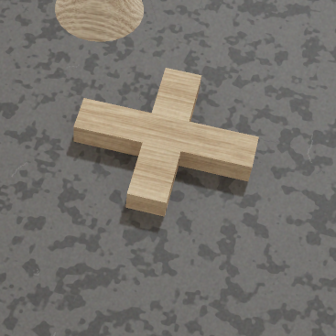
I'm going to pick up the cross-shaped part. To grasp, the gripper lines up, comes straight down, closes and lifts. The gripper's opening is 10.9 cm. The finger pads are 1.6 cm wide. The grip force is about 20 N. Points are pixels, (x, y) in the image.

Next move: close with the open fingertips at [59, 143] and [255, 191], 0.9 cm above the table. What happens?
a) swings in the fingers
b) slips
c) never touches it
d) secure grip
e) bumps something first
d
